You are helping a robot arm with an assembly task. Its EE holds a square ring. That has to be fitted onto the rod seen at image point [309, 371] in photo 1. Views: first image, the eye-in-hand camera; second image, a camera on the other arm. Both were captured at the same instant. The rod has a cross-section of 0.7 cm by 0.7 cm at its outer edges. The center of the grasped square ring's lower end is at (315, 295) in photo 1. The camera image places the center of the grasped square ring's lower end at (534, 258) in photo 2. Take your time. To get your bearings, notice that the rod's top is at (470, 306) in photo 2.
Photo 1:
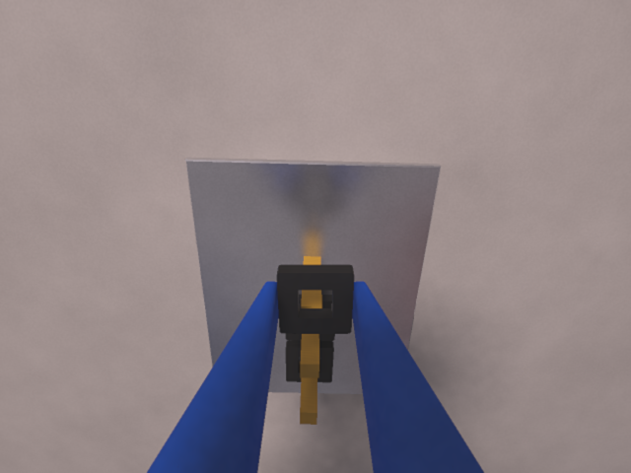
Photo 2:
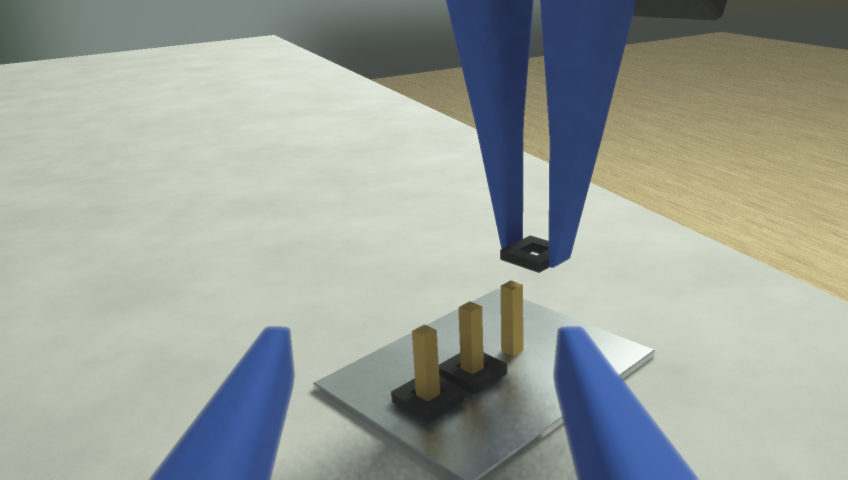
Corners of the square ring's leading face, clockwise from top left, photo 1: (277, 264), (353, 264), (350, 323), (280, 323)
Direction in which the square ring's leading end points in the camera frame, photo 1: [0.00, -0.45, 0.89]
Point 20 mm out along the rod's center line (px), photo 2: (468, 262)
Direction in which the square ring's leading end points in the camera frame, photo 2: [0.05, 0.92, 0.38]
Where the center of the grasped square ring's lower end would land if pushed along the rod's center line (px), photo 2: (534, 275)
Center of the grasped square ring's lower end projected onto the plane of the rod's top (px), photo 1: (315, 280)
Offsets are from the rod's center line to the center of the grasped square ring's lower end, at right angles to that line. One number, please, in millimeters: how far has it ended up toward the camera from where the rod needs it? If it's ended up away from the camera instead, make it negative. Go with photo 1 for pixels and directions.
+40 mm
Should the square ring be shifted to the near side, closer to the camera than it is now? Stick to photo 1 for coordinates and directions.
No
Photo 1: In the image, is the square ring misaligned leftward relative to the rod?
No
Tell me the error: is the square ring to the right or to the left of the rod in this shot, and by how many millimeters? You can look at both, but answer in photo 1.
To the right, 2 millimeters
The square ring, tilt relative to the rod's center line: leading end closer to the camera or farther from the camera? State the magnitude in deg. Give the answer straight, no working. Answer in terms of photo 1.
Farther, 0.5°
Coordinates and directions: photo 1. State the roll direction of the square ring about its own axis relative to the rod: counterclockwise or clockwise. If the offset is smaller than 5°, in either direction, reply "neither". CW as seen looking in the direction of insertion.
neither
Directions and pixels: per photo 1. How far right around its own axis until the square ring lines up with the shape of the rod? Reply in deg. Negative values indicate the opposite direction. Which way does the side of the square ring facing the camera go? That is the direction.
1.5
